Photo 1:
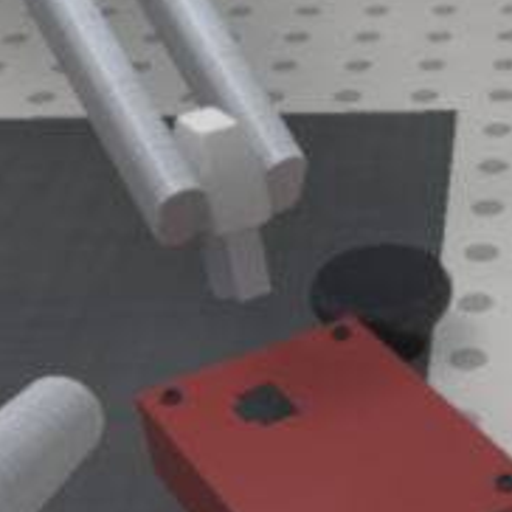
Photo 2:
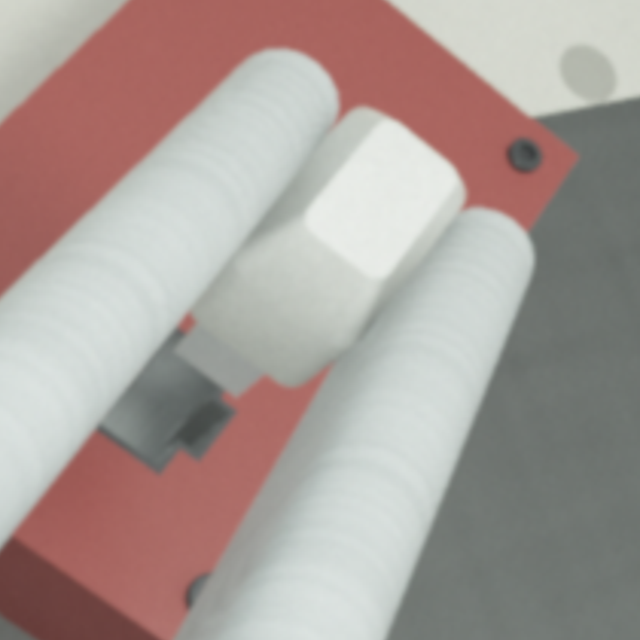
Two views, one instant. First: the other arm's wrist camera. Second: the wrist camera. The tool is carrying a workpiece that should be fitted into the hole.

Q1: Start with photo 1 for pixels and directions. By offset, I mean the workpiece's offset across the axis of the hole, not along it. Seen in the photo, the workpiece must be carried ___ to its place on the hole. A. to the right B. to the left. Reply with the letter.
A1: A
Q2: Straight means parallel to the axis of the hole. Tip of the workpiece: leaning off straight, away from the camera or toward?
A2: Toward
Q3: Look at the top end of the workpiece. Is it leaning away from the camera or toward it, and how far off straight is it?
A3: Away from the camera, 4.0 degrees
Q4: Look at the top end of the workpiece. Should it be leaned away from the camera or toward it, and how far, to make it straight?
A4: Toward the camera, 4.0 degrees
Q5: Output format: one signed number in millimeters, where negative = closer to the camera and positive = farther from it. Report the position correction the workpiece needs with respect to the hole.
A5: -2.1
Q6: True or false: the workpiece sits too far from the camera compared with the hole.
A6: True
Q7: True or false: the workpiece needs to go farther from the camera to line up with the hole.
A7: False
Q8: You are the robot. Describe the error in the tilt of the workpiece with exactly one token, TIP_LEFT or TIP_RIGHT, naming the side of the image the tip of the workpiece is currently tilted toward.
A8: TIP_RIGHT
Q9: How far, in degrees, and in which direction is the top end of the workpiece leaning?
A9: 1.9° to the left
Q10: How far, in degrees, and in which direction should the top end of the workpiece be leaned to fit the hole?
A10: 1.9° to the right
